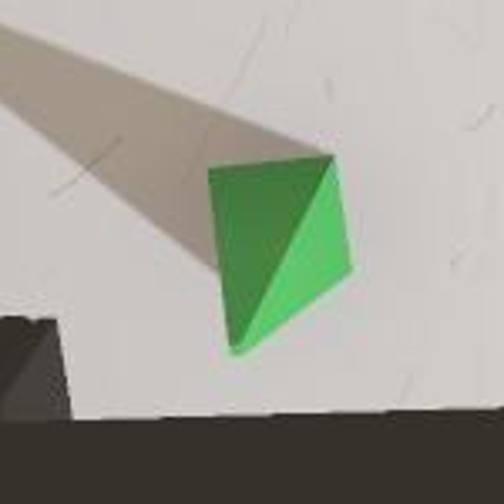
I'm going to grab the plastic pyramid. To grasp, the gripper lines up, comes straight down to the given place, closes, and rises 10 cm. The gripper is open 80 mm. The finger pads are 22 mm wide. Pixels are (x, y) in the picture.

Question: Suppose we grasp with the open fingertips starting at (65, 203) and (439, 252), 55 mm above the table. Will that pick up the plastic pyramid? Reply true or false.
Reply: false
